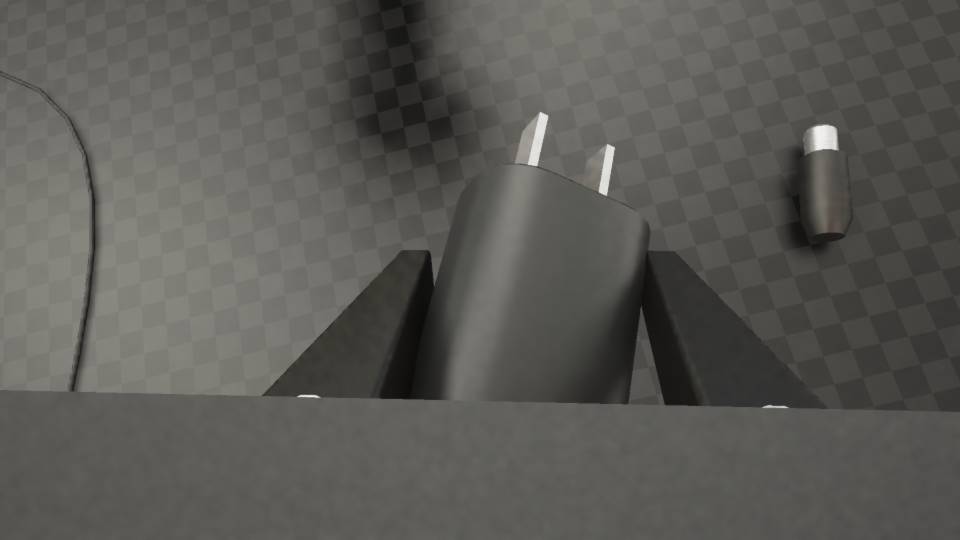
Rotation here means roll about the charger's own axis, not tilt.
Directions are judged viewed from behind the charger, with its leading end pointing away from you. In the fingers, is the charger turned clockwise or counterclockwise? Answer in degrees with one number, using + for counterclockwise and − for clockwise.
-27.6
